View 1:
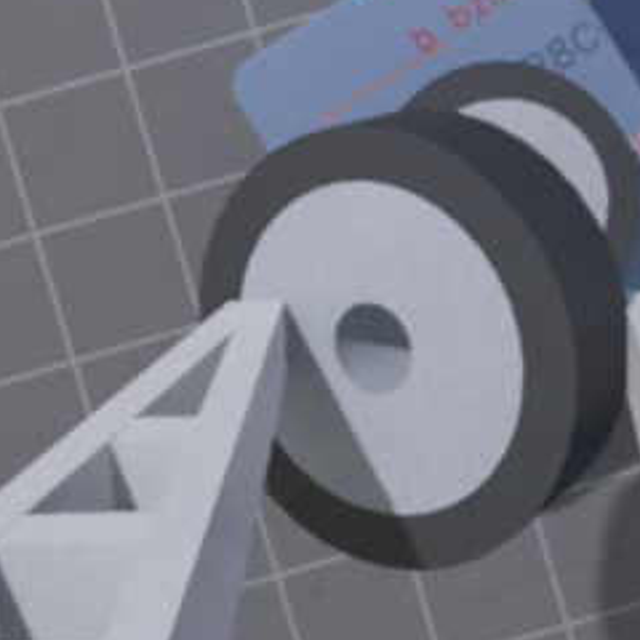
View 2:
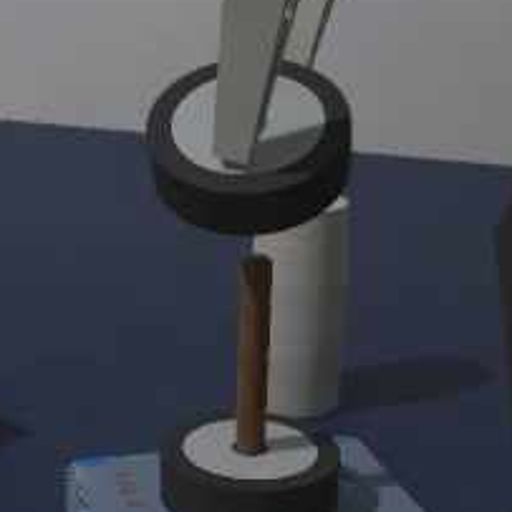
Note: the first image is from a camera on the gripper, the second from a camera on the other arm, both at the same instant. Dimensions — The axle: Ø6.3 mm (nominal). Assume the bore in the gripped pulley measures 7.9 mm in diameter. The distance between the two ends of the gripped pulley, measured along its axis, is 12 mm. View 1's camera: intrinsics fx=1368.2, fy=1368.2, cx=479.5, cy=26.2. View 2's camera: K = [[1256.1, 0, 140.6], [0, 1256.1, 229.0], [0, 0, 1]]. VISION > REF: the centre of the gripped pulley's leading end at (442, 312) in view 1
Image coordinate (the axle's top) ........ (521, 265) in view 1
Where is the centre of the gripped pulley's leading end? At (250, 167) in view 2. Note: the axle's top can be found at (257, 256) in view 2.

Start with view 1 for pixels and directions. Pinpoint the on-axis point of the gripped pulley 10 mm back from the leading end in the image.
(383, 342)
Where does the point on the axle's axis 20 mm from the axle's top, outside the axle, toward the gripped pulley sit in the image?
(533, 310)
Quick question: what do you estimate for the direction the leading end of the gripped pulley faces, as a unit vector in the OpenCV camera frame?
[0.48, -0.07, 0.87]
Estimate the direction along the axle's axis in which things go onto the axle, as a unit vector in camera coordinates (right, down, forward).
[-0.02, -0.03, 1.00]
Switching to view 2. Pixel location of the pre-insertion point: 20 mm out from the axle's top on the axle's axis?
(261, 160)
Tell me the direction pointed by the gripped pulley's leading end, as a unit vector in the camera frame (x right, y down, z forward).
[0.12, 0.69, 0.71]
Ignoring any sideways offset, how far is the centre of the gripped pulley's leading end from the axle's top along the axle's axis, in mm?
20.5 mm
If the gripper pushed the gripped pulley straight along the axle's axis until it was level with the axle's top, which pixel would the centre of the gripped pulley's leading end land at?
(247, 268)
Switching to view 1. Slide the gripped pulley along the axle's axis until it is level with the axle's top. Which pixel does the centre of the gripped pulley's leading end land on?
(443, 266)
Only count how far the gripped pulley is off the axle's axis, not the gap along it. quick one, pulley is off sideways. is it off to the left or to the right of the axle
to the left
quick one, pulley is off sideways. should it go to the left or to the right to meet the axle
to the right
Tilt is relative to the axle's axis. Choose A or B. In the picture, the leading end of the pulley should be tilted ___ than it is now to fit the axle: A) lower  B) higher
A
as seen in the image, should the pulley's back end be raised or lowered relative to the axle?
it should be raised.
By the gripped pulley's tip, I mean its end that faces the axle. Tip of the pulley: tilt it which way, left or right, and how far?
30° to the left
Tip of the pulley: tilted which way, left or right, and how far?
30° to the right
